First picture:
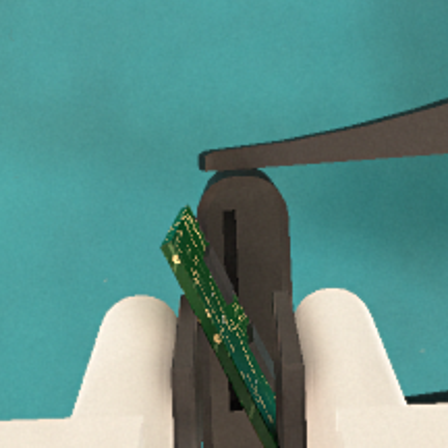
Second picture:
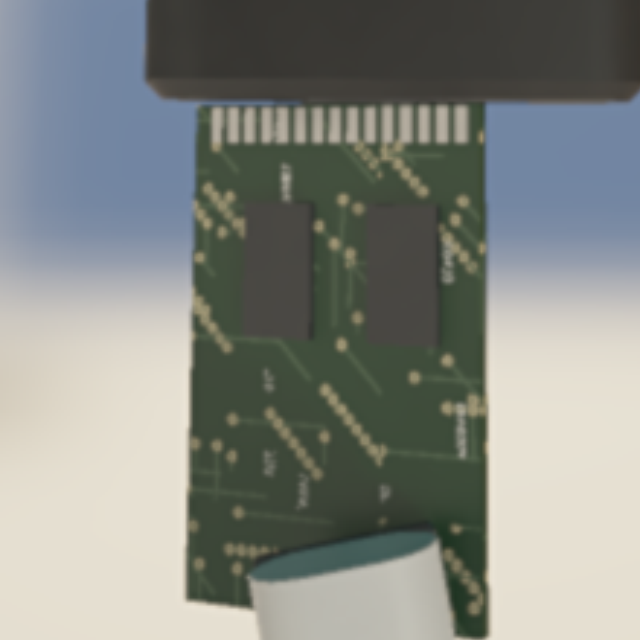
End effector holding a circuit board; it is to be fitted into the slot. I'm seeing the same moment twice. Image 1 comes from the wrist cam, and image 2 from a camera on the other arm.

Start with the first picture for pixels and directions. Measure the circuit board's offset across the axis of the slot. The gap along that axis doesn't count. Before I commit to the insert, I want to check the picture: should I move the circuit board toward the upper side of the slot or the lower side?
Move it toward the lower side in the picture.

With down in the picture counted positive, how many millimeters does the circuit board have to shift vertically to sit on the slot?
3.0 mm

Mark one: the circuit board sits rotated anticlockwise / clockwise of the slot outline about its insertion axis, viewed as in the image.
anticlockwise

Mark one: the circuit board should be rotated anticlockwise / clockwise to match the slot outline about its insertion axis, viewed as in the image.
clockwise

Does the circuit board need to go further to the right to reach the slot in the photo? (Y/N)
Y

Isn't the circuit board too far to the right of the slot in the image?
No

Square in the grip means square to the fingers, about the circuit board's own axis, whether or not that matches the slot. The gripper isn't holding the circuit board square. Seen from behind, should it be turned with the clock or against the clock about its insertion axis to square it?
It should be turned with the clock.
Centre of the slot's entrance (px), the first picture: [232, 308]
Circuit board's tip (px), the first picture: [228, 290]
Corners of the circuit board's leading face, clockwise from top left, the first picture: [180, 208], [188, 204], [278, 375], [270, 380]
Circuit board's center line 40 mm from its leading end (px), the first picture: [228, 346]
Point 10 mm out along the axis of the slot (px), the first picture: [232, 320]
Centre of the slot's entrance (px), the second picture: [365, 101]
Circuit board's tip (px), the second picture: [335, 103]
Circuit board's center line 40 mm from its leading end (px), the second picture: [332, 515]
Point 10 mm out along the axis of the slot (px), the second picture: [364, 201]
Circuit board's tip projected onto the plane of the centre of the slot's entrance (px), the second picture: [335, 101]
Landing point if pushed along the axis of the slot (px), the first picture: [228, 290]

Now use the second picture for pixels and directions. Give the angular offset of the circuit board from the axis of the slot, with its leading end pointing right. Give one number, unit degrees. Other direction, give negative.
-0.1
